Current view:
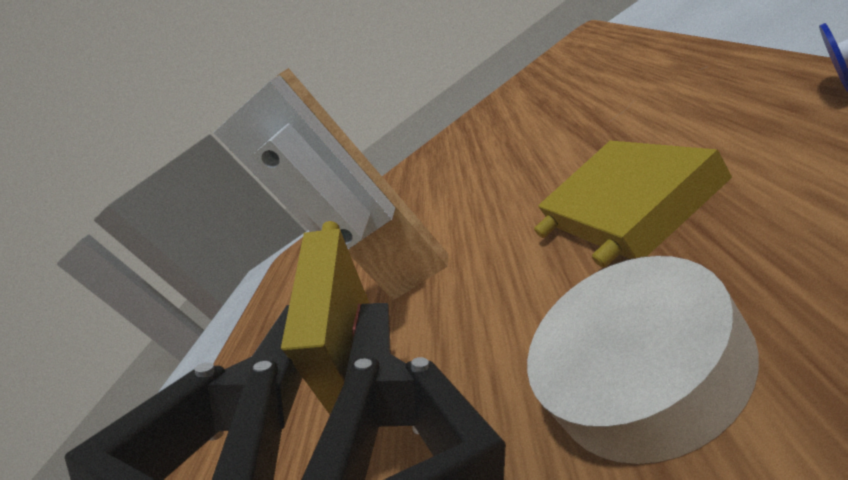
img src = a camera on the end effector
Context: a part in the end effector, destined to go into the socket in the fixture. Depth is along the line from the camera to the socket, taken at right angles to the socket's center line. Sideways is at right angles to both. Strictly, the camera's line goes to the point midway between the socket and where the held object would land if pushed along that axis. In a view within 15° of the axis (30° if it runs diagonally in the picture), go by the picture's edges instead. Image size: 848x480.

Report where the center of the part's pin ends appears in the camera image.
(346, 262)

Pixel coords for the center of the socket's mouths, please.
(308, 199)

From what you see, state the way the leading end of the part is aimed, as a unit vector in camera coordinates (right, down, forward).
[-0.02, -0.75, 0.66]

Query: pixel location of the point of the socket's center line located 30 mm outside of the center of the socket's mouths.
(285, 234)

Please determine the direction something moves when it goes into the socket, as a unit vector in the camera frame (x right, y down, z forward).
[0.06, -0.48, 0.87]

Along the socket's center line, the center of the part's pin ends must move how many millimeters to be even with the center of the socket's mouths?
19.6 mm

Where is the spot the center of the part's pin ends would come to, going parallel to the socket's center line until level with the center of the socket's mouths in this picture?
(356, 238)

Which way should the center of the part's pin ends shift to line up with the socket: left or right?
left

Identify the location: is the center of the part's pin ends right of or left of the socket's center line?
right

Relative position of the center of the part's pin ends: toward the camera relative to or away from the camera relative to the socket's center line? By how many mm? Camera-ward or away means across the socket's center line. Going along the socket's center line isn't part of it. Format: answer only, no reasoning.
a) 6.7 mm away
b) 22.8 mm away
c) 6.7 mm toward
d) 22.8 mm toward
a

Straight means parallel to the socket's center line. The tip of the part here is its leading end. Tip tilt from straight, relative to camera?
15° toward the camera.

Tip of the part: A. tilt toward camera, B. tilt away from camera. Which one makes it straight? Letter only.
B

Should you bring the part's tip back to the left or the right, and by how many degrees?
The right, 13°

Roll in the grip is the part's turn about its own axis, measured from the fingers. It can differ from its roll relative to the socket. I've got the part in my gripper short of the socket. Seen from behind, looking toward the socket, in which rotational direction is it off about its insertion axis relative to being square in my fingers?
Counter-clockwise

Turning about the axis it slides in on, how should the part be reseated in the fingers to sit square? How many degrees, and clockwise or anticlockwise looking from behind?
9 degrees clockwise

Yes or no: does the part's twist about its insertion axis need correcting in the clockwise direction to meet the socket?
No

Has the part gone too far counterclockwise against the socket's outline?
No
